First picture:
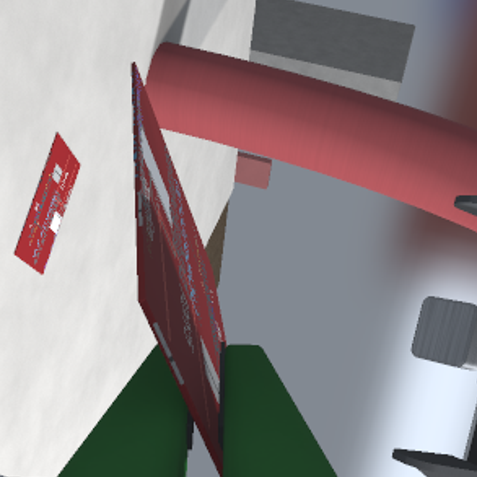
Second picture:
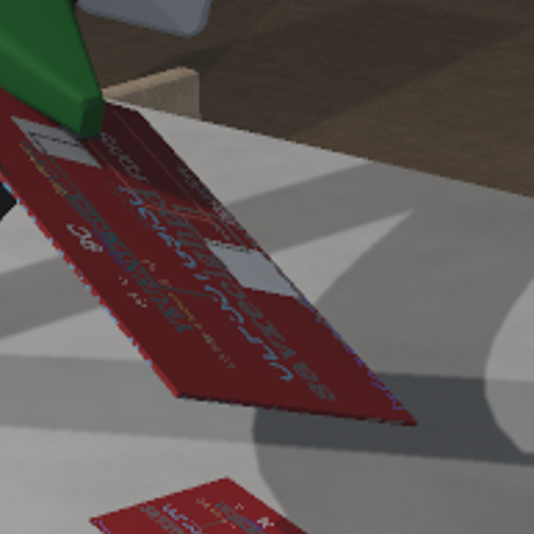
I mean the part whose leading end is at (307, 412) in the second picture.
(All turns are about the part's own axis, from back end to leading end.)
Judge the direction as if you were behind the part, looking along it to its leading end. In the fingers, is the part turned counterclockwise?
Yes
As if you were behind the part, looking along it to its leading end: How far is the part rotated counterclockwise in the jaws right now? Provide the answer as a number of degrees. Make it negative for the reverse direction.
18.1
